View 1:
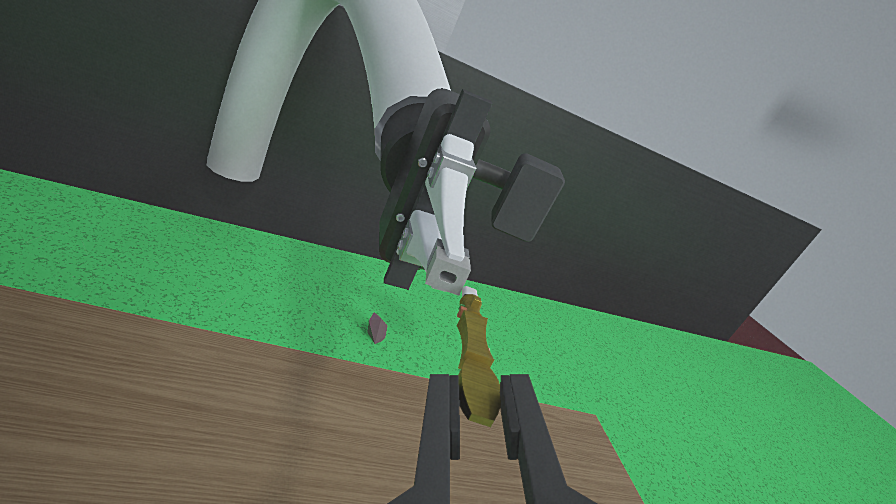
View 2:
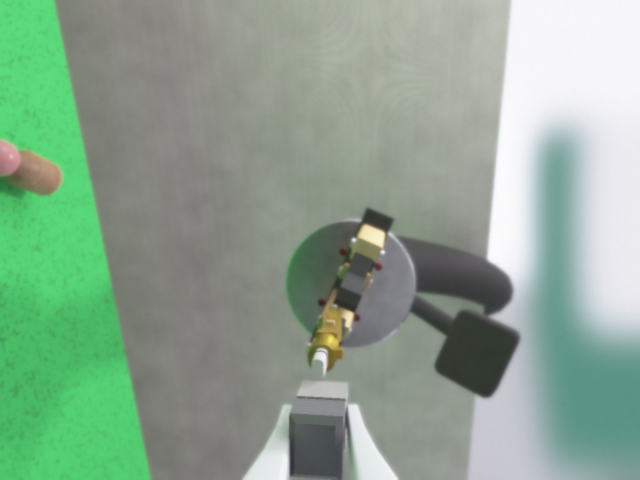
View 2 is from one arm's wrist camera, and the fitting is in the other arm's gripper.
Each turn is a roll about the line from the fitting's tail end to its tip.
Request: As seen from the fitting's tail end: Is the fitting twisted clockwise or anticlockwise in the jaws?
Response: clockwise
